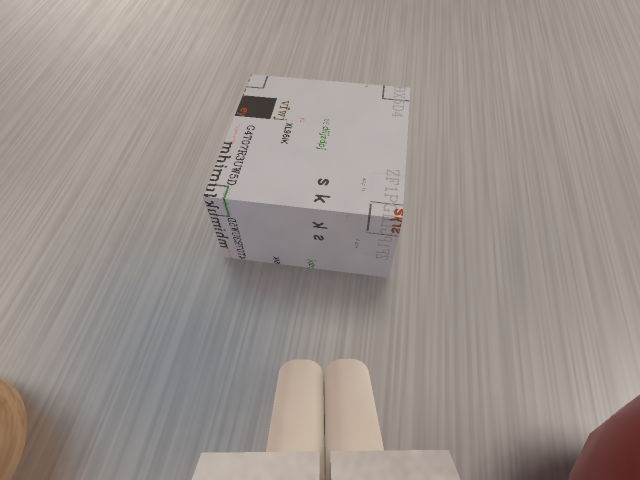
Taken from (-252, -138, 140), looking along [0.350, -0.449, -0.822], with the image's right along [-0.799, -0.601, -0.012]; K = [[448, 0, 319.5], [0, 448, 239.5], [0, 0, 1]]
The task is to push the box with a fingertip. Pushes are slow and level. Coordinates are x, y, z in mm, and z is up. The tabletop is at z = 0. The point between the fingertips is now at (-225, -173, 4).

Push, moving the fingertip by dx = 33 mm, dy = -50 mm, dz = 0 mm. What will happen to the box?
It slides, and turns counterclockwise by about 10° (seen from above).

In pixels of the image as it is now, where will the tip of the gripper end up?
(333, 217)

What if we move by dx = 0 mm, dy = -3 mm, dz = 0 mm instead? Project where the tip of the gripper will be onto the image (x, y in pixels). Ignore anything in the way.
(330, 364)

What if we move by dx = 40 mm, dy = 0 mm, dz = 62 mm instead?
(179, 177)
